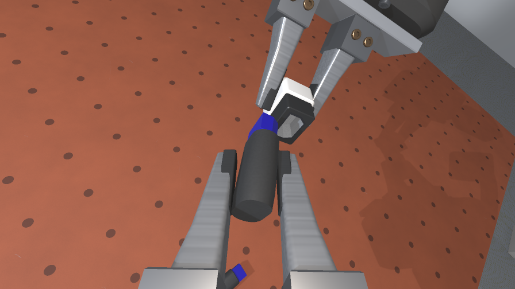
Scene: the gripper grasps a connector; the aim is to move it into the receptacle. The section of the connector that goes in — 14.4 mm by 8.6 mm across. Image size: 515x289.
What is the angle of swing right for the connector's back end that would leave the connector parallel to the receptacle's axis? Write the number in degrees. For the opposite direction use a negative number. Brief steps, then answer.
Tip at [264, 126]
30 mm back along its center line: [255, 182]
If it were straight, that would be at [265, 183]
The difference has a component of 9.1 px left
At about 2.79 px/mm, that's 9.1 / 2.79 = 3.3 mm
Its back end leans asin(3.3 / 30) = 6° that way, so its tip points right
=> +6

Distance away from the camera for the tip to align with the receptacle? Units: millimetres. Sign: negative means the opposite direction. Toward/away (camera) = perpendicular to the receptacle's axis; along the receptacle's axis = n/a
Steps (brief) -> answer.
Tip at [264, 126], receptacle at [289, 127]
Gap along the axis ≈ 7.2 mm
Pushed straight in, it lands at [264, 116]
Its miss has a component of 13.7 px toward the camera
Scale that way ≈ 1.53 px/mm
Offset = 13.7 / 1.53 = 9.0 mm
=> +9.0
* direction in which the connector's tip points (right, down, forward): [0.12, -0.72, 0.68]
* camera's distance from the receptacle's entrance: 10.9 cm
